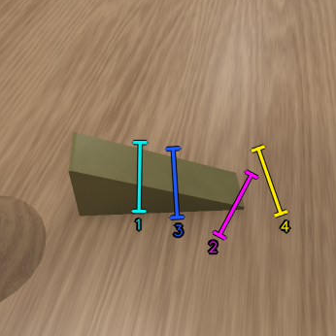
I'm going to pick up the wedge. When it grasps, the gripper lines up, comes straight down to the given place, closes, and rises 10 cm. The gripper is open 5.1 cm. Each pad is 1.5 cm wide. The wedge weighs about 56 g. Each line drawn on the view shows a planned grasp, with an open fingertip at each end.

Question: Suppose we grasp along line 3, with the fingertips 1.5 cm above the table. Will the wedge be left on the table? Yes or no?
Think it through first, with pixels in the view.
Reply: Open fingertips: (173, 148) and (177, 217)
Way in: clear.
The fingers overlap it by 0.9 cm from their tips.
Width at the pads: 2.6 cm
Once gripped, the pads press on it head-on.
Weight: about 56 g
Center of mass: (138, 181), 2.1 cm horizontally from the middle of where it's gripped
The pads can hold that.
Answer: No
